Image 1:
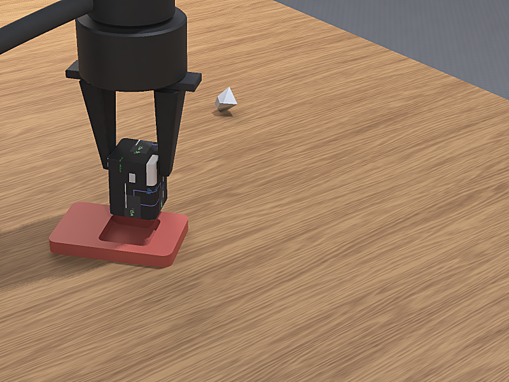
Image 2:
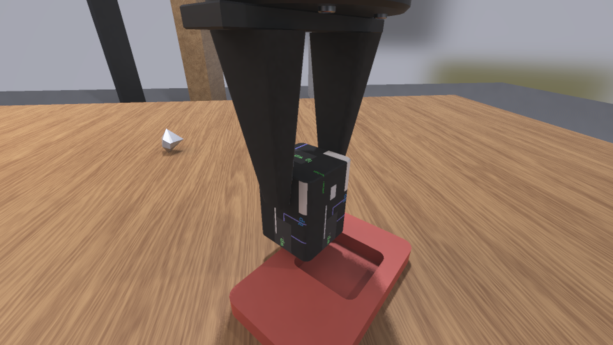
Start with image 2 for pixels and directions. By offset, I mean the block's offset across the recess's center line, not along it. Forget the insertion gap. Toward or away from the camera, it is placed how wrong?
Too far away from the camera
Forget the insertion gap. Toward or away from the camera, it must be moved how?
Toward the camera
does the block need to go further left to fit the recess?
no
